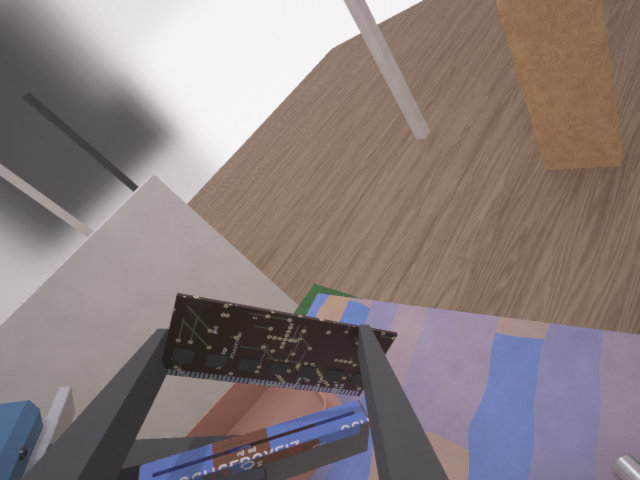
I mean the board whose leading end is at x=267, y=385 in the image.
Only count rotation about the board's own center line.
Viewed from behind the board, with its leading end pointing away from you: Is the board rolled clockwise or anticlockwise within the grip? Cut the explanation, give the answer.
anticlockwise
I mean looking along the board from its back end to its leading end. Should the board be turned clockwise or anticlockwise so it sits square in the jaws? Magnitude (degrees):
8° clockwise
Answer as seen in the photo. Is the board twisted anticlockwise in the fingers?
yes
